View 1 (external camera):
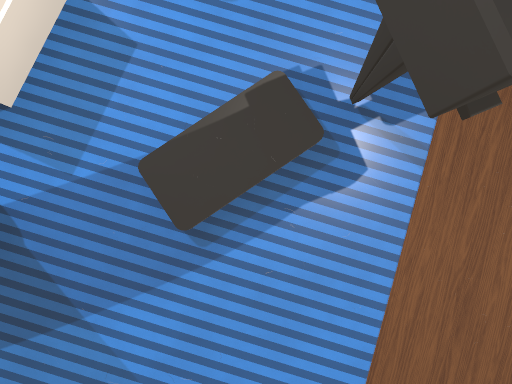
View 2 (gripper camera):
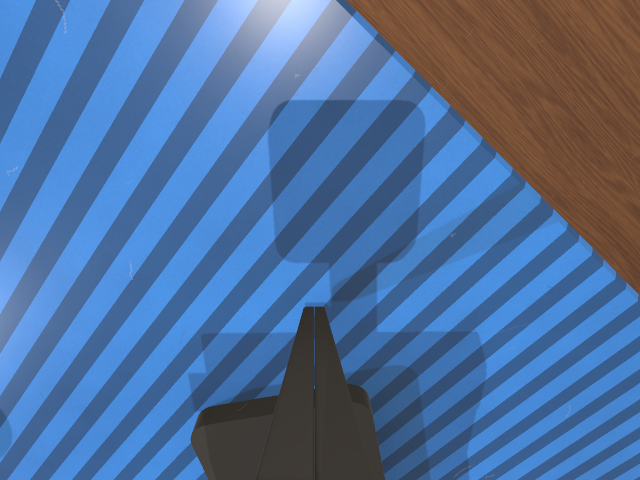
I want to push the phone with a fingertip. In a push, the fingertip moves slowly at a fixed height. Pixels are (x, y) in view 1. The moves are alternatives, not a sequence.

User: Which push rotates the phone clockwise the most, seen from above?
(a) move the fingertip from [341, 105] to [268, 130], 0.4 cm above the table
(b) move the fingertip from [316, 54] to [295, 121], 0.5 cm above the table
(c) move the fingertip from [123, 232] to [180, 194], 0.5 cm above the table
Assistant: (b)

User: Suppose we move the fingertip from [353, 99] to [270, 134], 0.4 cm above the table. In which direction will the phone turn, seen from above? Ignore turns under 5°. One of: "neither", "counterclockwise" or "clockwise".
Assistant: neither

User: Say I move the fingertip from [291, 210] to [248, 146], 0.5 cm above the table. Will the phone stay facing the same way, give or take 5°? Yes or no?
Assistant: No

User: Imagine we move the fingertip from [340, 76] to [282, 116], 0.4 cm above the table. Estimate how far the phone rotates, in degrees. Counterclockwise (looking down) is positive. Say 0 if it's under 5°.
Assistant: 0

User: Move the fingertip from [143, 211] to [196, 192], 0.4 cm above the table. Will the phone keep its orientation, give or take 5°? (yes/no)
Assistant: no

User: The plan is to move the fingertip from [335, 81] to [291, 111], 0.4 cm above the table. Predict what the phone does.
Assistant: It slides along with almost no turn.
